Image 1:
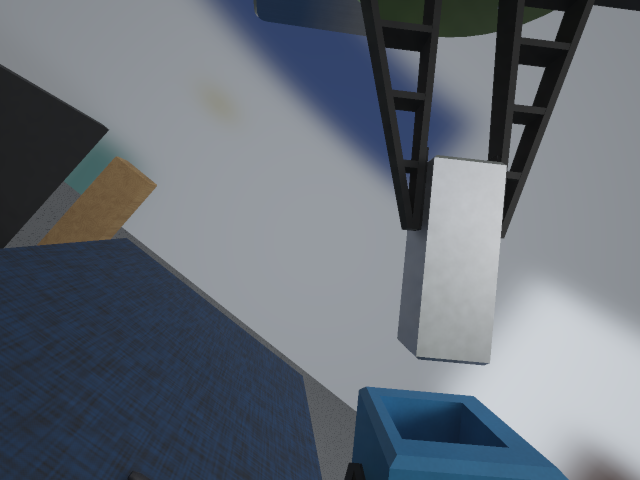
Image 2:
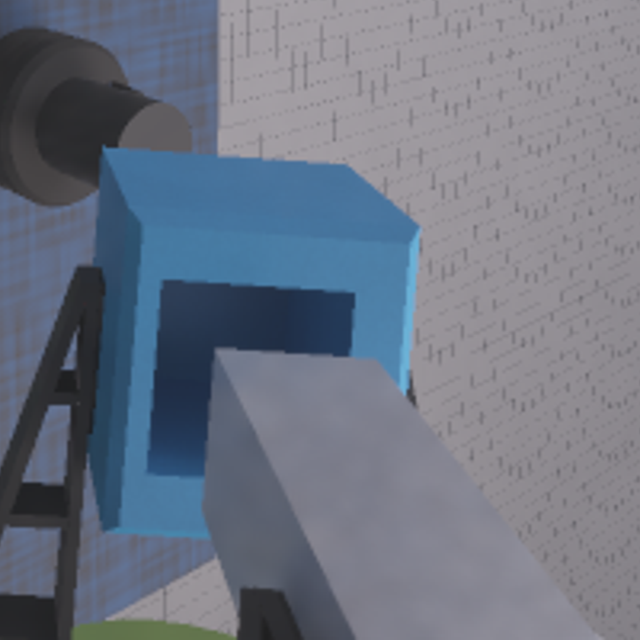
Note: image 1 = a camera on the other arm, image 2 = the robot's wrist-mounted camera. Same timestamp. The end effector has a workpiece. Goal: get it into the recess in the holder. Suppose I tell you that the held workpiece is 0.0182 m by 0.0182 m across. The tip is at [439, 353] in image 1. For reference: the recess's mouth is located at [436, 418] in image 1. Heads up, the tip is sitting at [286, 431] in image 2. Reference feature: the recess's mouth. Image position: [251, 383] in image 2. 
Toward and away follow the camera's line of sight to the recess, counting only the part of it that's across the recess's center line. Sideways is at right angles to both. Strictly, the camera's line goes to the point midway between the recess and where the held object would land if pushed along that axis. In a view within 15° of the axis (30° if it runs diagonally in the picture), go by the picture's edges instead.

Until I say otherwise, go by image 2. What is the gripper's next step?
It's lined up and straight, so slide it straight in.
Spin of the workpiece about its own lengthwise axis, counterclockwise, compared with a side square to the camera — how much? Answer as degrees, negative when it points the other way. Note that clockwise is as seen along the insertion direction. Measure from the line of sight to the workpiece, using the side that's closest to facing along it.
-33
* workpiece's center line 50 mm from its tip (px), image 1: [455, 167]
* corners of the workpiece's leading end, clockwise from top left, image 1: [400, 342], [456, 347], [484, 365], [418, 359]
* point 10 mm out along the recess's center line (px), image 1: [439, 379]
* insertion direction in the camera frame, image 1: [-0.10, 0.99, -0.03]
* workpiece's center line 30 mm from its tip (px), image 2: [379, 602]
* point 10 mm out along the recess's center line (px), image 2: [271, 422]
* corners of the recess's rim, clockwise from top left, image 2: [161, 279], [355, 292], [339, 487], [146, 474]
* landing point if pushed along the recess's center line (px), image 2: [252, 367]
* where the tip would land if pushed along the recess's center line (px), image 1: [433, 414]
